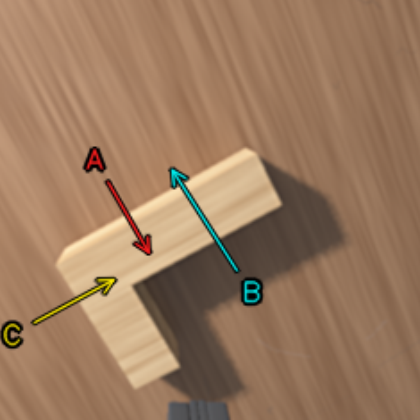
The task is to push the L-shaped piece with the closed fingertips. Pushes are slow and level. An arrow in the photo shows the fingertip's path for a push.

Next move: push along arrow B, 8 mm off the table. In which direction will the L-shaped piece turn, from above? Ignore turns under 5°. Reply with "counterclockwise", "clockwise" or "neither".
counterclockwise
